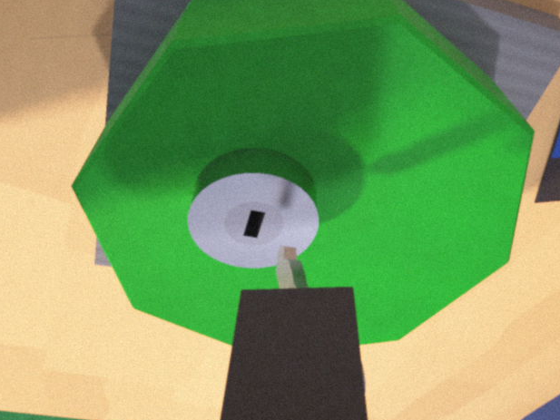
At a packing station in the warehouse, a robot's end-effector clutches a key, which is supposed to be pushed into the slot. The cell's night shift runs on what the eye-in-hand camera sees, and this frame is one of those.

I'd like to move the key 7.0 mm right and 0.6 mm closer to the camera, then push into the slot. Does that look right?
No. That move goes the wrong way. Tilt the key's back end 8° left and 11° farther from the camera, pivoting on its tip. Shift the key 7.0 mm left and 0.6 mm closer to the camera. Then push it straight in.
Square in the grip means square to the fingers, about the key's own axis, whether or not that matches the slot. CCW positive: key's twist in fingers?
-21°
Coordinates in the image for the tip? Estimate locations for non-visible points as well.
(284, 250)
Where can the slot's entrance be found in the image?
(254, 224)
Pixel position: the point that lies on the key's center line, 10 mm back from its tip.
(292, 279)
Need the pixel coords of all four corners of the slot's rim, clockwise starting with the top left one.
(250, 209), (265, 212), (257, 237), (243, 235)
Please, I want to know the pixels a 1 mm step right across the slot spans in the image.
4.3
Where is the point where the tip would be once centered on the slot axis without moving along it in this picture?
(252, 248)
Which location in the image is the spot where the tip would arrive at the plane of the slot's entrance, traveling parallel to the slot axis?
(284, 226)
